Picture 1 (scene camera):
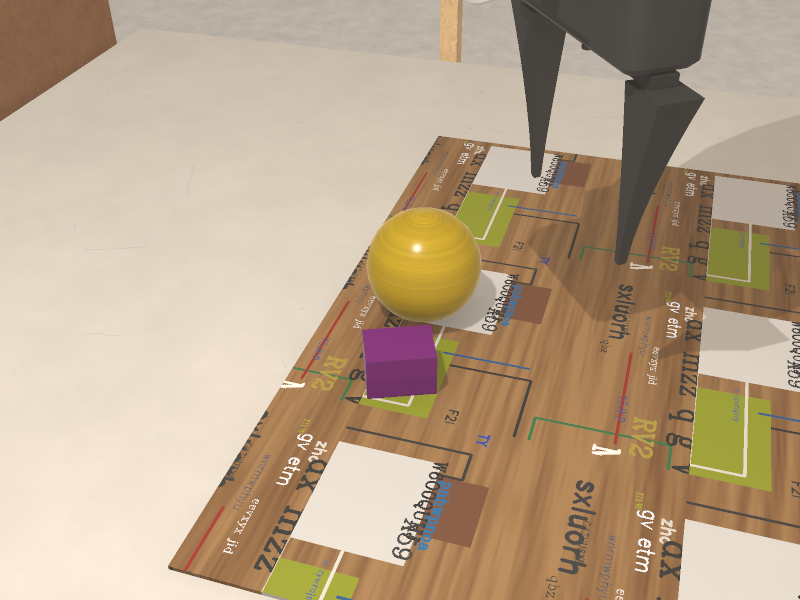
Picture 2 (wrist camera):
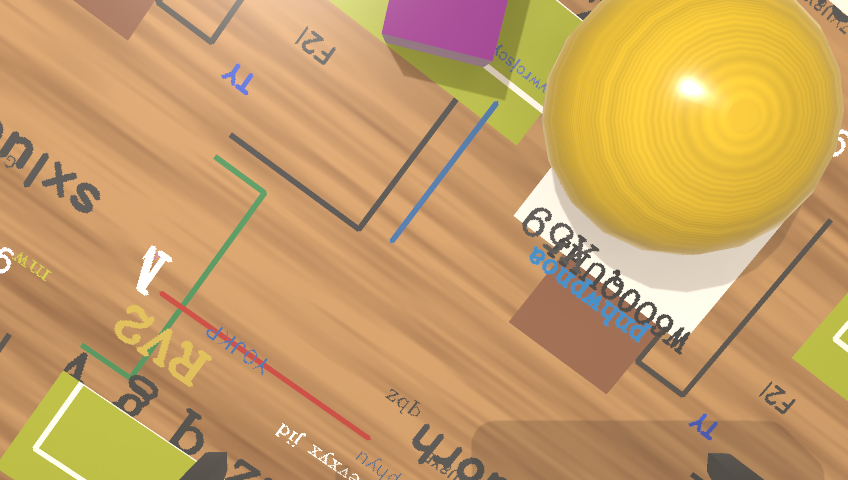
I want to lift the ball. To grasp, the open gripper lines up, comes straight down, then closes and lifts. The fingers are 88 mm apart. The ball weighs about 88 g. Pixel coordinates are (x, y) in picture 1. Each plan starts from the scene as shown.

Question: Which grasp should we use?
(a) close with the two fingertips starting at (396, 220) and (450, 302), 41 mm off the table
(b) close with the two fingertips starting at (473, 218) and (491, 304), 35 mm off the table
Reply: (a)

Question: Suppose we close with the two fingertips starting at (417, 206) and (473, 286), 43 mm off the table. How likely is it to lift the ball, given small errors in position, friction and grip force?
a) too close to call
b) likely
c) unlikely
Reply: a

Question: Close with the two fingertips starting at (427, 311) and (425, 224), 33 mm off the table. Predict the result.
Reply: It's held firmly, and lifts cleanly.

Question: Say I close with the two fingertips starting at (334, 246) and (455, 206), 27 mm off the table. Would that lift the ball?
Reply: No.

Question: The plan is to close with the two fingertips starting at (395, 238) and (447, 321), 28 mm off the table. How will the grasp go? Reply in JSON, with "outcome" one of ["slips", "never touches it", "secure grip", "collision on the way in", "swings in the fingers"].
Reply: {"outcome": "secure grip"}
